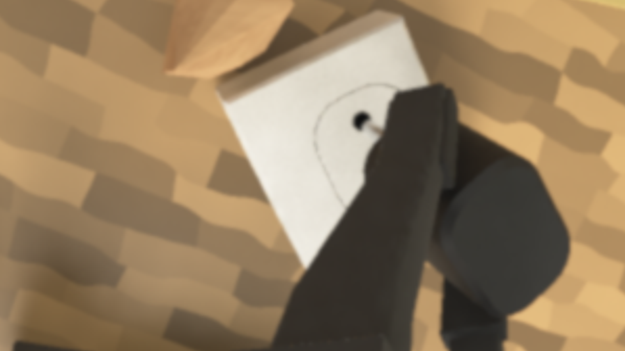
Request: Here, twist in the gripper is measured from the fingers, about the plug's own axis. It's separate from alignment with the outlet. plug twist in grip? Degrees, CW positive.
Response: -11°

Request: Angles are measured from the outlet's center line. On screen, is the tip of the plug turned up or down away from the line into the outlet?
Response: up

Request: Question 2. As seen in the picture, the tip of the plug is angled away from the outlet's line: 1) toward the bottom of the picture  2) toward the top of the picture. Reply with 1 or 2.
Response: 2

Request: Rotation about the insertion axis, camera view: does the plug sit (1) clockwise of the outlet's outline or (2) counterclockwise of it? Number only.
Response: 2

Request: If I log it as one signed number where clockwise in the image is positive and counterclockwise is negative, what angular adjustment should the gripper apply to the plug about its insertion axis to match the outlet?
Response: 11°

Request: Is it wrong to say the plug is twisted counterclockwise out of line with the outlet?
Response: No

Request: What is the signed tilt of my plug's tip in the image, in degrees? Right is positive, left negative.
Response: -11°

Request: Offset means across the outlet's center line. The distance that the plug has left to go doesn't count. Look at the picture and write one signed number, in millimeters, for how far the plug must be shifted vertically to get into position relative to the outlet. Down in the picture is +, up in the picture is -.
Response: +2.5 mm

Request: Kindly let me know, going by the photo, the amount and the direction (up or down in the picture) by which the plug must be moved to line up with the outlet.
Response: Down, 2.5 mm
